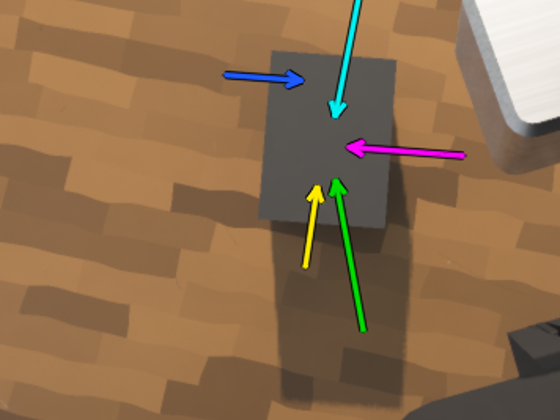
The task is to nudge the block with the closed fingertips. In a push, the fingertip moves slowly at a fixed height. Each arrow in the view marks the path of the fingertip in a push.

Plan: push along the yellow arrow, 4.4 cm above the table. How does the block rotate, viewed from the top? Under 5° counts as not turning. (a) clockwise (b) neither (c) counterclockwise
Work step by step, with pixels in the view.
The push goes from (305, 266) to (317, 187).
In the view, it goes mostly up.
The center of mass is at (328, 143).
The push's line passes through the center of mass.
Pushing up, through the center of mass, slides it with almost no turn.
Answer: b
